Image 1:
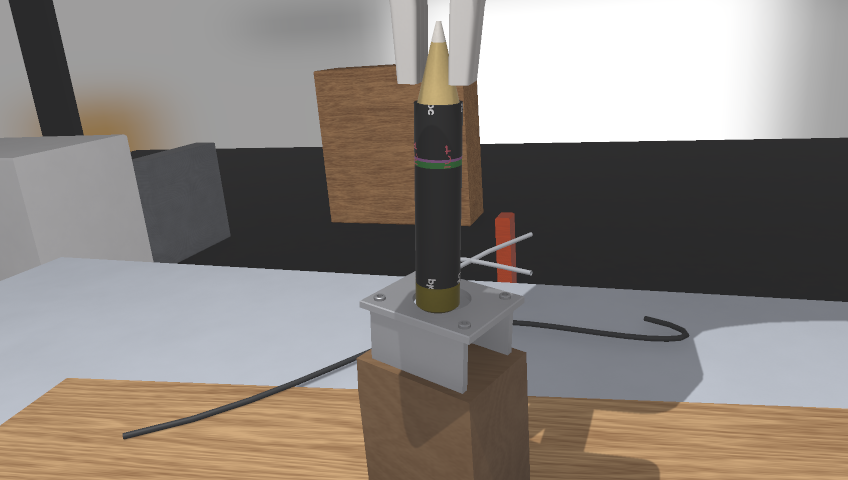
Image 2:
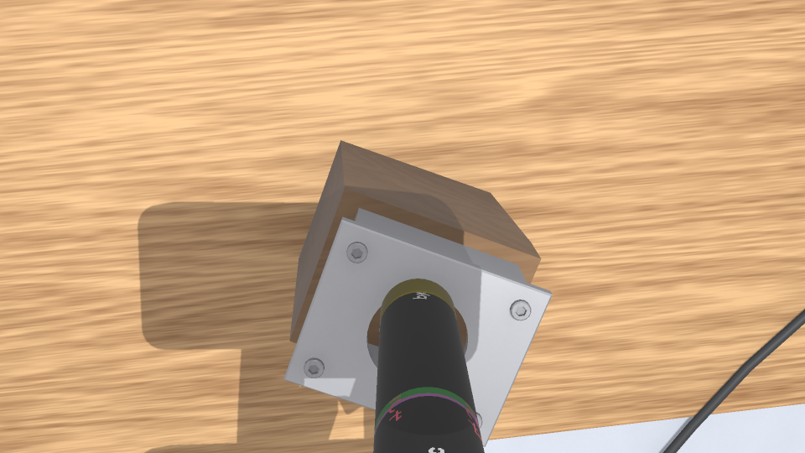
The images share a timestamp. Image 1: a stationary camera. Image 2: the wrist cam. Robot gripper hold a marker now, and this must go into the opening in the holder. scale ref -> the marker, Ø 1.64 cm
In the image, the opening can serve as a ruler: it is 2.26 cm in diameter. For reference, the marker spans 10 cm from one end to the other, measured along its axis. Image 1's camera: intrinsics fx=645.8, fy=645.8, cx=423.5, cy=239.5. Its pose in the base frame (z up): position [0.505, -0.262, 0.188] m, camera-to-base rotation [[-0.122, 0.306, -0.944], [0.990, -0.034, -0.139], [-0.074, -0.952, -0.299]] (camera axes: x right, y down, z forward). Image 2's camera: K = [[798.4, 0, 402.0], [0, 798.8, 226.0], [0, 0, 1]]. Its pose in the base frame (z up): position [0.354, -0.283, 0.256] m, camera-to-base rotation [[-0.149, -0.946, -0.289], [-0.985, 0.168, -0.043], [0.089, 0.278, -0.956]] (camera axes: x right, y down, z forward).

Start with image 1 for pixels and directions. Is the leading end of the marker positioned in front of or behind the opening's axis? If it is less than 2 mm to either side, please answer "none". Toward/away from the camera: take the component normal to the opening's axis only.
in front

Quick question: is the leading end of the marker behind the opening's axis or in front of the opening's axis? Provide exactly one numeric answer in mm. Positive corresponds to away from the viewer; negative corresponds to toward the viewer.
-6.3
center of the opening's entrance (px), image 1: [442, 297]
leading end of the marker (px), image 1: [437, 304]
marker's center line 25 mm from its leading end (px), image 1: [437, 241]
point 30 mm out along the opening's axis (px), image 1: [442, 223]
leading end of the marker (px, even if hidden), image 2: [417, 312]
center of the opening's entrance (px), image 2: [417, 339]
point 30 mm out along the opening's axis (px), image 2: [421, 402]
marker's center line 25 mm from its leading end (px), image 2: [421, 359]
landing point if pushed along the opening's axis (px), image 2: [417, 312]
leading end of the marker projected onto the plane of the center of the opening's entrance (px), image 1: [437, 305]
